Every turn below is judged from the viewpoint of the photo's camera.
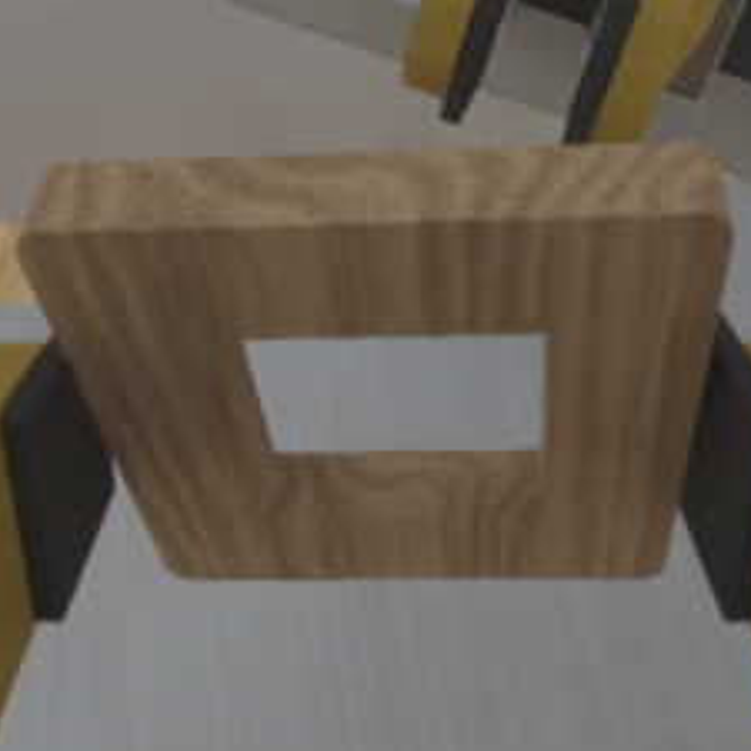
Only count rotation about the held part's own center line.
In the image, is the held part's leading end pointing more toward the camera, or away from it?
away
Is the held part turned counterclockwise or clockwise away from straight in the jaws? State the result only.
counterclockwise
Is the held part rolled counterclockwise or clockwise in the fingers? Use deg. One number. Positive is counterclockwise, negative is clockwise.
+5
